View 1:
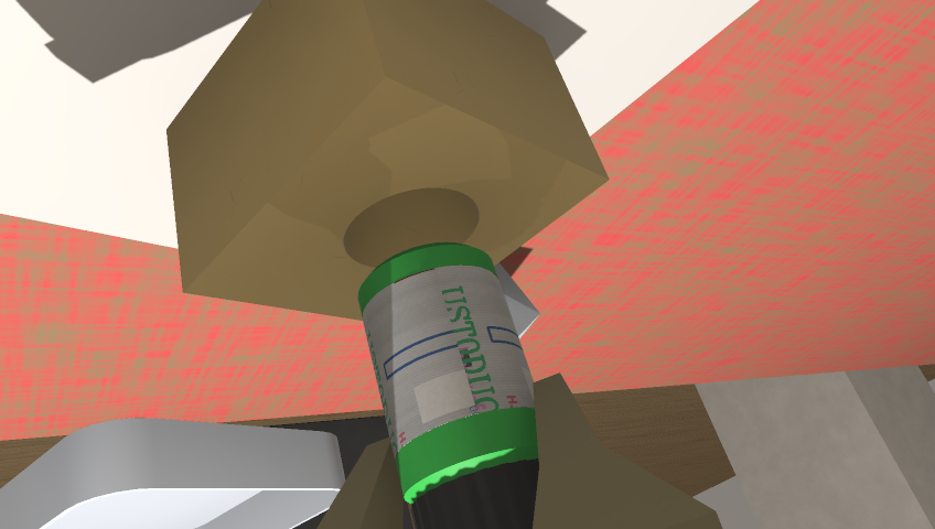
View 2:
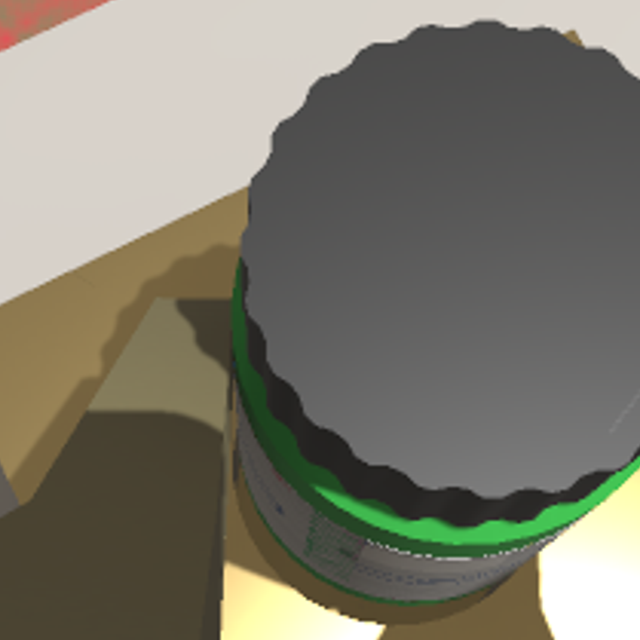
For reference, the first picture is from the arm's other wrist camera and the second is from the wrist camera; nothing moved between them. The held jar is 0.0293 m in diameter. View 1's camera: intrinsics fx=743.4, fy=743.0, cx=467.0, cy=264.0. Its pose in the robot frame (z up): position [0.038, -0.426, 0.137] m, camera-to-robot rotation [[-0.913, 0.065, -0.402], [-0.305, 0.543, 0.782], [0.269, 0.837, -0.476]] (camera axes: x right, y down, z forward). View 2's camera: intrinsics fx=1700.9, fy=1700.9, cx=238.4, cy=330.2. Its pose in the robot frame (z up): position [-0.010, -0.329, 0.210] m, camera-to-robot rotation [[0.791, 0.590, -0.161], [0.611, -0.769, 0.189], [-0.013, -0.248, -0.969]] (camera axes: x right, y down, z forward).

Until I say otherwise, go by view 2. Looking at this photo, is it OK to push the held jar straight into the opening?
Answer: Yes. It's lined up and straight, so guide it straight in.
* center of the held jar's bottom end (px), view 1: (424, 276)
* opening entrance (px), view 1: (412, 231)
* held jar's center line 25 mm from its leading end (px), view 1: (455, 383)
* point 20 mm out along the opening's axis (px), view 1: (435, 310)
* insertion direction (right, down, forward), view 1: [-0.27, -0.84, 0.48]
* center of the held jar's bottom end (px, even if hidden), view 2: (404, 441)
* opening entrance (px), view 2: (392, 463)
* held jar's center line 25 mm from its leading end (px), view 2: (432, 379)
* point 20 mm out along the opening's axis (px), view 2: (410, 422)
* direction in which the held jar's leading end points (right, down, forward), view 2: [0.01, 0.25, 0.97]
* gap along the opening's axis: 11.6 mm
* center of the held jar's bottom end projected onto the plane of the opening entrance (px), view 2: (394, 463)
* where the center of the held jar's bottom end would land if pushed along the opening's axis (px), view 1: (411, 231)
